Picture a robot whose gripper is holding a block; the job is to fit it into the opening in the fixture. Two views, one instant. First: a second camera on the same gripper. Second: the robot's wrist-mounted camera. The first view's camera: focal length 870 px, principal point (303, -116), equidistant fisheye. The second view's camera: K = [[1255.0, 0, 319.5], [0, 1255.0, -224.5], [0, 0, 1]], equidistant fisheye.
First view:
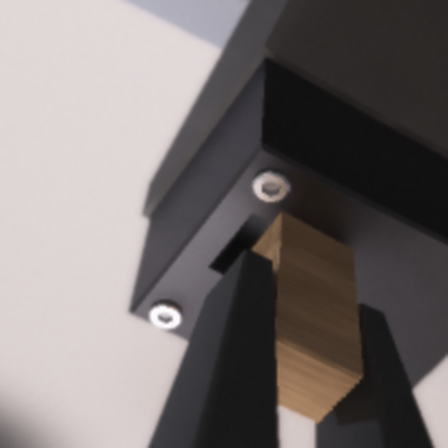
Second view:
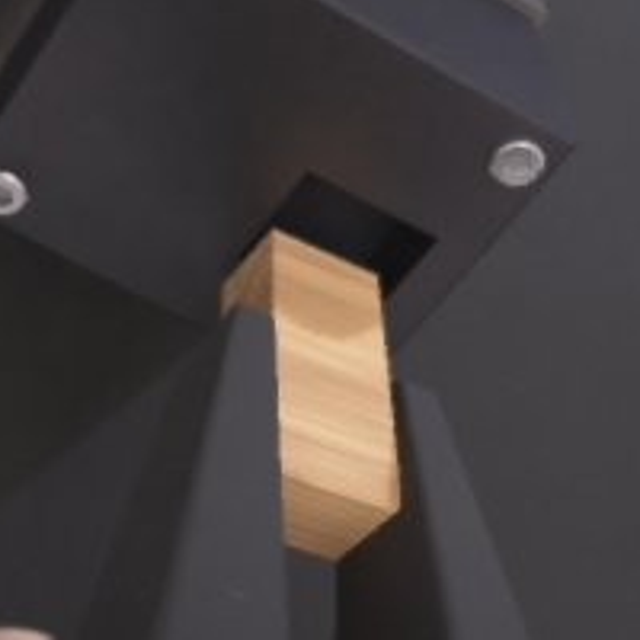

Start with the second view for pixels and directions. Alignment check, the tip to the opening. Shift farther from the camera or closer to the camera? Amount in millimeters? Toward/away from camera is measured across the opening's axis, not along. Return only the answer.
4 mm closer

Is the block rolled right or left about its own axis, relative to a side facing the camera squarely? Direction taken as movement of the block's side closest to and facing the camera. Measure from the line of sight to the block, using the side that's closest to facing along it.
right

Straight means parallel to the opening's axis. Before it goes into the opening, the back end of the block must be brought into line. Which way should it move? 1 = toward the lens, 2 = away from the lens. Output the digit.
1
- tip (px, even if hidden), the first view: (300, 251)
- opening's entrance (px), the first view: (274, 263)
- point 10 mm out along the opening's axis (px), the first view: (273, 300)
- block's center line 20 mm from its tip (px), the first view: (298, 319)
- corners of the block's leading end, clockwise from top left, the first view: (283, 212), (349, 248), (316, 288), (251, 253)
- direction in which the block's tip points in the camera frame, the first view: [0.01, -0.15, 0.99]
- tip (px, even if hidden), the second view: (299, 278)
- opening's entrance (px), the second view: (338, 249)
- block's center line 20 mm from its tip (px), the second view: (304, 404)
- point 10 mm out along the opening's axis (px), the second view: (340, 301)
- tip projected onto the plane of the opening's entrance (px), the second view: (299, 273)
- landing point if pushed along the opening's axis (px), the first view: (300, 247)
